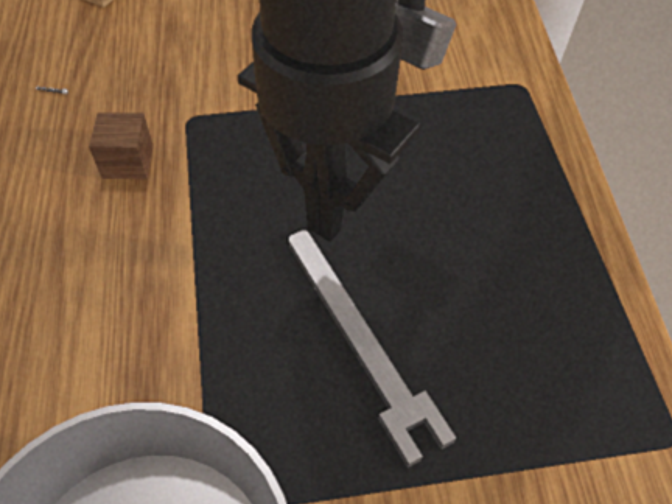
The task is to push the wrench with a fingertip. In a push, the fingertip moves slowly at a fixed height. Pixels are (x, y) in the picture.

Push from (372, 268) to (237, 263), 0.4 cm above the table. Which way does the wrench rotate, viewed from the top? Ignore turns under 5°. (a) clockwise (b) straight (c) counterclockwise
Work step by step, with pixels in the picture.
In the picture, it goes mostly left.
The center of mass is at (364, 345).
The push's line passes above the center of mass.
Pushing left, above the center of mass, turns it counterclockwise.
Answer: c
